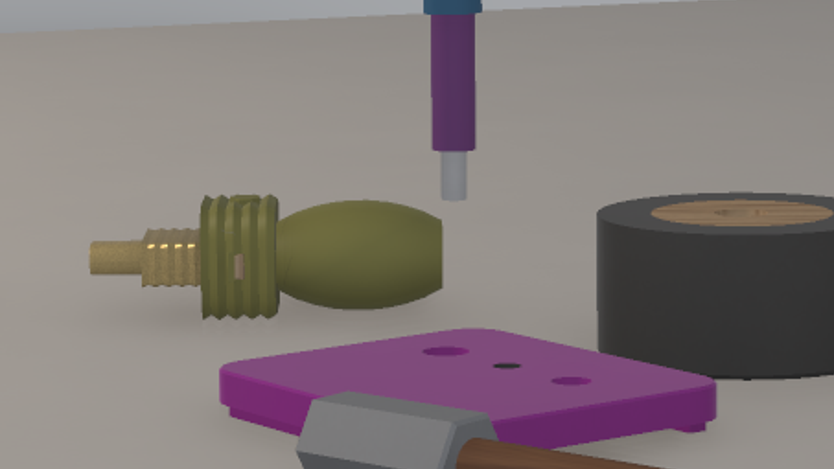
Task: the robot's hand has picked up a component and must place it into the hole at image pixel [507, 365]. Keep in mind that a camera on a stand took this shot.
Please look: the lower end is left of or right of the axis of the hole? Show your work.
Lower end at [454, 199], hole at [507, 365]
Gap along the axis ≈ 23.1 mm
Pushed straight in, it lands at [455, 362]
Its miss has a component of 51.2 px left
Scale that way ≈ 7.21 px/mm
Offset = 51.2 / 7.21 = 7.1 mm
Answer: Left
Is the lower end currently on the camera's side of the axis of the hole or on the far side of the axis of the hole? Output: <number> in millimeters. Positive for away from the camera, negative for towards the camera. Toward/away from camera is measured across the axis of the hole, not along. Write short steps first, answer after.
Lower end at [454, 199], hole at [507, 365]
Gap along the axis ≈ 23.1 mm
Pushed straight in, it lands at [455, 362]
Its miss has a component of 3.9 px away from the camera
Scale that way ≈ 1.37 px/mm
Offset = 3.9 / 1.37 = 2.8 mm
Answer: 2.8
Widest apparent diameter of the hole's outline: 29 px
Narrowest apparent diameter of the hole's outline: 6 px
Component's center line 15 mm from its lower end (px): [453, 92]
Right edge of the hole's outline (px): [521, 365]
